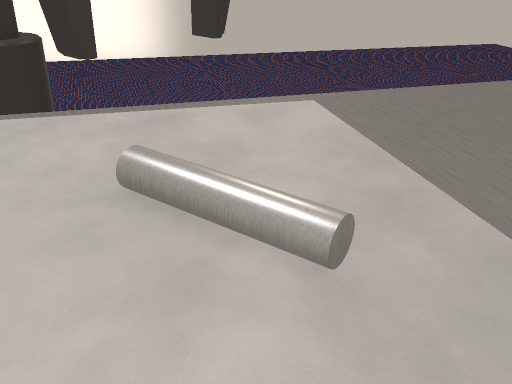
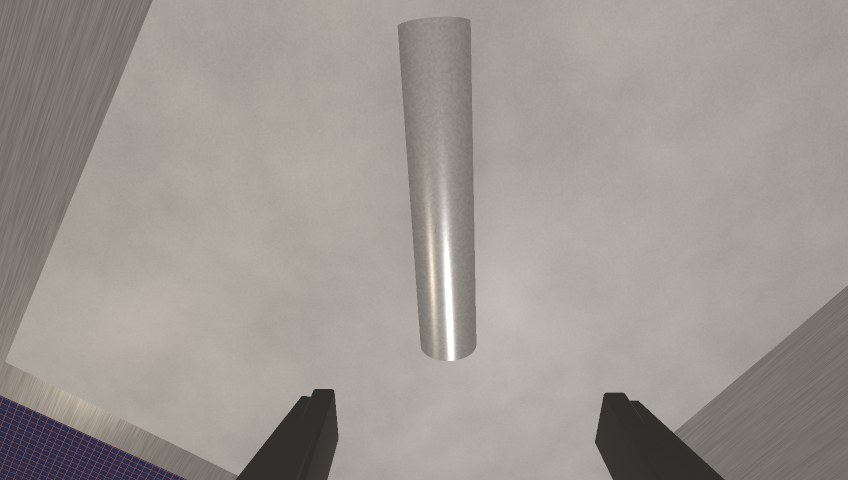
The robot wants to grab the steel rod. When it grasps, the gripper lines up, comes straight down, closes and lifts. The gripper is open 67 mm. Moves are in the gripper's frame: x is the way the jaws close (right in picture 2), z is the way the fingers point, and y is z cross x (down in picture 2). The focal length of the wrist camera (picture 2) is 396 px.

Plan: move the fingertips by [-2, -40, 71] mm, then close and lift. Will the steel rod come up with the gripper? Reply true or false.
true

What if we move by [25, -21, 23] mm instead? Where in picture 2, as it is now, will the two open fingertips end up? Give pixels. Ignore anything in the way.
[434, 298] and [663, 301]

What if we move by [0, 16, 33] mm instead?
[361, 379] and [553, 381]

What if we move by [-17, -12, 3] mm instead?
[267, 368] and [531, 372]

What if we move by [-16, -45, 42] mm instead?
[306, 203] and [515, 204]

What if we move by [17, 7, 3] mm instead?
[404, 427] and [653, 431]

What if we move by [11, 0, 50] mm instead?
[395, 315] and [573, 317]
